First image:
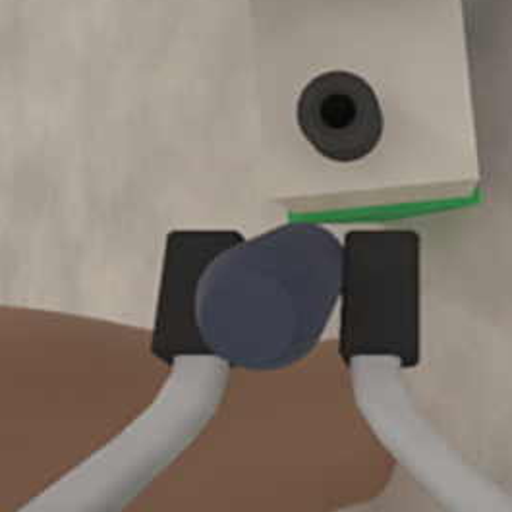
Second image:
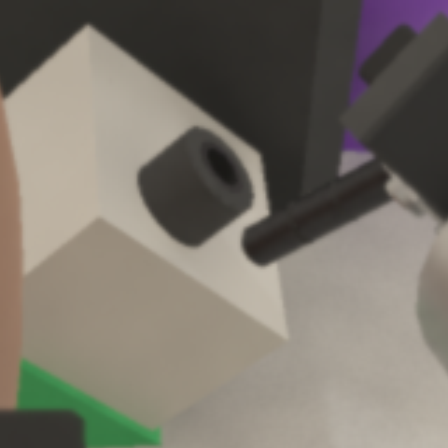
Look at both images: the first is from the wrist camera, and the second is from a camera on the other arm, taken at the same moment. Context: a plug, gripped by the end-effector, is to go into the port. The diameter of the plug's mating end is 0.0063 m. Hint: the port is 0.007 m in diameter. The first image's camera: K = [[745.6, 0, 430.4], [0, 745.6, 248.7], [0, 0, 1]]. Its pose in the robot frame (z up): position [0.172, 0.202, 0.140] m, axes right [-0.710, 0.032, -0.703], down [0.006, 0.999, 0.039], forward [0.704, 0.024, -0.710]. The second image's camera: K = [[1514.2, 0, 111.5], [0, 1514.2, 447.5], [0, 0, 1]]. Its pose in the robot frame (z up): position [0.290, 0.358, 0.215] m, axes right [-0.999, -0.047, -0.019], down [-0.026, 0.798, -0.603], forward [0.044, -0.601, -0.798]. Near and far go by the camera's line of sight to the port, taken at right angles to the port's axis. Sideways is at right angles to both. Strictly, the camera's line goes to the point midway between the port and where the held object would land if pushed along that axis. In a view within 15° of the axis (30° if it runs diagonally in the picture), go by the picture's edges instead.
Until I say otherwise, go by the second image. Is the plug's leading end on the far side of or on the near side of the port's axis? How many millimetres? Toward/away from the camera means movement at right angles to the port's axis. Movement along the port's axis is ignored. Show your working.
The second image: tip at [250, 249], port at [222, 167]
The first image: tip at [322, 247], port at [337, 111]
Let g be the gap along the axis, d the offset away from the second image's camera, and s the offset downward in the second image
s ≈ 12.5 mm
In the second image it looks -3.7 mm out along the axis: 0.91 g + 0.41 d - 0.01 s = -3.7
In the first image it looks -14.2 mm across the axis (right is positive): 0.88 d + 0.48 s = -14.2
Solving: g = 6.4 mm, d = -23.0 mm
Final answer: Near side, 23.0 mm
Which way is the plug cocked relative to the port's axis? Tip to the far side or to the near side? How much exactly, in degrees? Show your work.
If it were straight, the plug would be seen about 65° from end-on
It's seen about 60° from end-on
Its rear end leans 65 - 60 = 5° to the near side, so its tip points to the far side
Final answer: Far side, 5°
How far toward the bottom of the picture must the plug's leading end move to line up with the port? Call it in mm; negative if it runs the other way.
-12.5
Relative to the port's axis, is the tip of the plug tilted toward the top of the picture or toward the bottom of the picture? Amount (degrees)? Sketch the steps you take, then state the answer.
Tip at [250, 249]
20 mm back along its center line: [364, 189]
If it were straight, that would be at [360, 171]
The difference has a component of 17.1 px toward the bottom of the picture
At about 7.38 px/mm, that's 17.1 / 7.38 = 2.3 mm
Its rear end leans asin(2.3 / 20) = 7° that way, so its tip points toward the top of the picture
Final answer: Up, 7°
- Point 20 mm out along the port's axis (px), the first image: [322, 83]
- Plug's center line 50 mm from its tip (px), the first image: [279, 289]
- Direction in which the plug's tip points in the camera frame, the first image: [-0.05, -0.10, 0.99]
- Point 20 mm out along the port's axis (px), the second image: [319, 92]
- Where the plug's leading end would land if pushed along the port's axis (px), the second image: [217, 273]
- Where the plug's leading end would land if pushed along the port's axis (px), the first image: [327, 248]
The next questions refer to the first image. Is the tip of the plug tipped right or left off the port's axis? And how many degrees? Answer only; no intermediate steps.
Left, 3°
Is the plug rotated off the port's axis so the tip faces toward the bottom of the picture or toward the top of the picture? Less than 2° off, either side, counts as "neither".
Up
